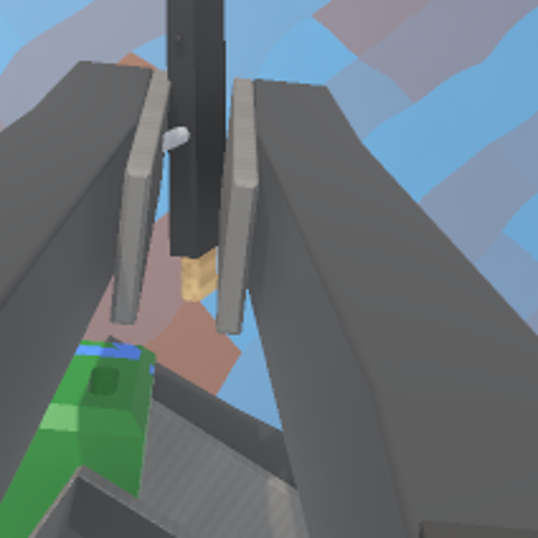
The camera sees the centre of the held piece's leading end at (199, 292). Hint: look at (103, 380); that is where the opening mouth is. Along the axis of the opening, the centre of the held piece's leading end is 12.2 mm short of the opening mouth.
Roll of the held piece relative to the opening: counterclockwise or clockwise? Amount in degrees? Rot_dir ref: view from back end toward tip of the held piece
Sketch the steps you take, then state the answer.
Across its tip, its midline runs from (189, 291) to (210, 294)
Matched to the opening, that would run from (188, 293) to (211, 292)
So it's rolled about 25° clockwise
Final answer: clockwise, 25°

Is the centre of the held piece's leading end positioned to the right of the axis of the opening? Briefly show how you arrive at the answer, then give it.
Tip at (199, 292), opening at (103, 380)
Gap along the axis ≈ 12.2 mm
Pushed straight in, it lands at (189, 387)
Its miss has a component of 85.9 px right
Scale that way ≈ 8.16 px/mm
Offset = 85.9 / 8.16 = 10.5 mm
Final answer: yes

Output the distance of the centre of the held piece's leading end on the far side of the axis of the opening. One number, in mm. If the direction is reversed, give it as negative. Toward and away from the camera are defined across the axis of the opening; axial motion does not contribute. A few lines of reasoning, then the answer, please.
Tip at (199, 292), opening at (103, 380)
Gap along the axis ≈ 12.2 mm
Pushed straight in, it lands at (189, 387)
Its miss has a component of 0.5 px to the far side
Scale that way ≈ 4.18 px/mm
Offset = 0.5 / 4.18 = 0.1 mm
Final answer: 0.1

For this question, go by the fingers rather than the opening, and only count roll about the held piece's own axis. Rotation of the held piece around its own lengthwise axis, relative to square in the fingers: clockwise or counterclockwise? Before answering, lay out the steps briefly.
Across its tip, its midline runs from (189, 291) to (210, 294)
Square in the fingers, that would run from (188, 293) to (211, 292)
So it's rolled about 26° clockwise
Final answer: clockwise

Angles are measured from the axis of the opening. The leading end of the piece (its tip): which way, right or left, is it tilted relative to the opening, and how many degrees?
Right, 7°

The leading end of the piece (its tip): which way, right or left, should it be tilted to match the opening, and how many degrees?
Left, 7°

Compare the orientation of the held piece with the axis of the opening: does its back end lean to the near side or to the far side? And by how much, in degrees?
far side, 5°

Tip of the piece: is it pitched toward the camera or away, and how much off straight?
Toward, 5°

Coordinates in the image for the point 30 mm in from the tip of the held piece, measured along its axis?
(196, 48)

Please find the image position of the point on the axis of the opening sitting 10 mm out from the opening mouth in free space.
(111, 302)
